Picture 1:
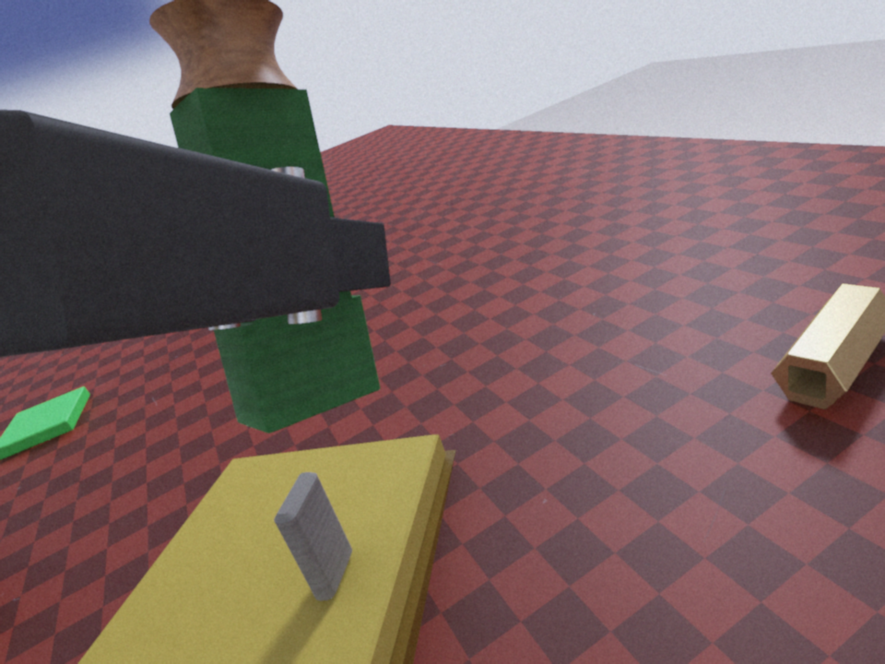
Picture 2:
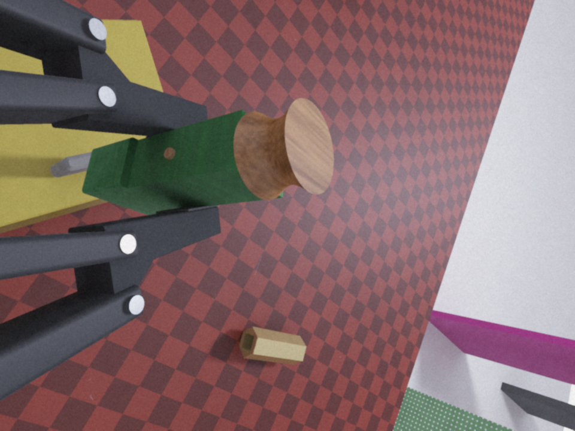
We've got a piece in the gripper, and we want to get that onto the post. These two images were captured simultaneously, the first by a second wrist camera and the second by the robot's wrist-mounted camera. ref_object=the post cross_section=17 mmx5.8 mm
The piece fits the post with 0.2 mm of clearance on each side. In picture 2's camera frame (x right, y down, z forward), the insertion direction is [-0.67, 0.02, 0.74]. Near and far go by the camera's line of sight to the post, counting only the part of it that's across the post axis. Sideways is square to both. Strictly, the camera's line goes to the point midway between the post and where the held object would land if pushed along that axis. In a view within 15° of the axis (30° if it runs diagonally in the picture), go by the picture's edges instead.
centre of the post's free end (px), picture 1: (294, 492)
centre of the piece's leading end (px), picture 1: (311, 405)
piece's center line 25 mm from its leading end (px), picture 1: (284, 295)
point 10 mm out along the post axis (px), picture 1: (277, 459)
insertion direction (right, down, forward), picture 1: [0.27, 0.87, 0.41]
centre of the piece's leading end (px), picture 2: (122, 183)
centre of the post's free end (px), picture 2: (87, 159)
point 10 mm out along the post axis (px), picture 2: (95, 156)
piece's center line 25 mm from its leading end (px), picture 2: (167, 175)
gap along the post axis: 21.8 mm
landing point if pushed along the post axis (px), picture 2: (104, 188)
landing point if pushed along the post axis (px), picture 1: (344, 480)

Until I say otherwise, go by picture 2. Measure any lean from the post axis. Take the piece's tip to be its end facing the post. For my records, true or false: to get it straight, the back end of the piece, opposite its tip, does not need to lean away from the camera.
True

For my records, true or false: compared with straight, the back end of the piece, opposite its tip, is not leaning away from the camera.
False

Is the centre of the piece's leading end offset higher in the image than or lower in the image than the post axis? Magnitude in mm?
lower, 12.9 mm

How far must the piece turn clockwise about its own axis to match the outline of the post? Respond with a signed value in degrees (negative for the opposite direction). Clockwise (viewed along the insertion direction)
-34.2

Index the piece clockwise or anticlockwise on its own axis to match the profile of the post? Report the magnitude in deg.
anticlockwise, 34.2 degrees

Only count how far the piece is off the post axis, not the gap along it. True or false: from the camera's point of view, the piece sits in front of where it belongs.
False

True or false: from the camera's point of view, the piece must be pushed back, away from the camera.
False

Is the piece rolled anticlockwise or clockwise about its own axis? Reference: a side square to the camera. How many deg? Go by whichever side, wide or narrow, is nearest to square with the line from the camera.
clockwise, 30.4 degrees

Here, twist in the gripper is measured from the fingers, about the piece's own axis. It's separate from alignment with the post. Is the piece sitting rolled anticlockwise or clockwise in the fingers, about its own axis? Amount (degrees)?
clockwise, 23.9 degrees

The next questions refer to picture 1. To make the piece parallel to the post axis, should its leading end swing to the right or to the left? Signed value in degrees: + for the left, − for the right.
-10.7

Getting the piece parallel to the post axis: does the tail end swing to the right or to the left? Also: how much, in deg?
left, 10.7 degrees

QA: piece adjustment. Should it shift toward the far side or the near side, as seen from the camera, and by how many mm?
Far side, 5.9 mm

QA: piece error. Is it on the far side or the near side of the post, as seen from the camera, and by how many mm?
Near side, 5.9 mm
